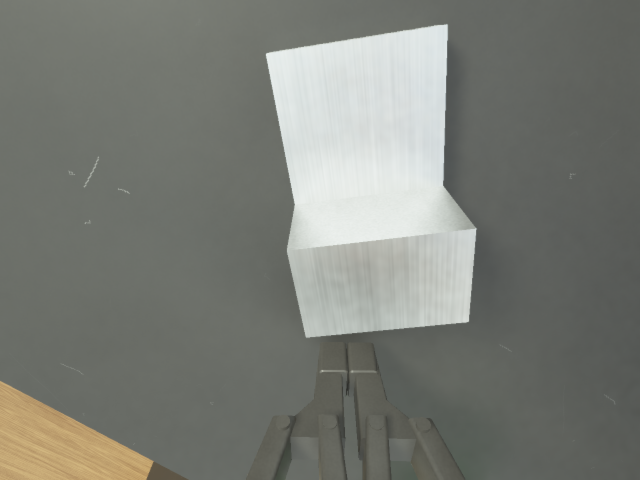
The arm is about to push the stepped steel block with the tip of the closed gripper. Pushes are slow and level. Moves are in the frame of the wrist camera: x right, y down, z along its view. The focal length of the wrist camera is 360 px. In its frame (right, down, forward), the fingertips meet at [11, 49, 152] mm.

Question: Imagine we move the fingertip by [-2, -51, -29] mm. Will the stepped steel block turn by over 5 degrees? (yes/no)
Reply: yes
